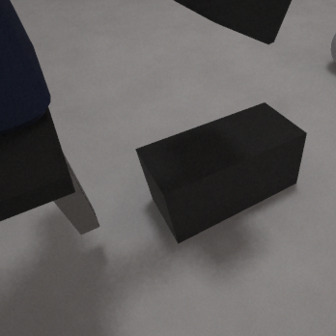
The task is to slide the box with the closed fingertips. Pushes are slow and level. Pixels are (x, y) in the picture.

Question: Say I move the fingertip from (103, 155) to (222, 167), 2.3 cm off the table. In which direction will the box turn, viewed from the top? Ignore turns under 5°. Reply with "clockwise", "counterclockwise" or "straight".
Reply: counterclockwise
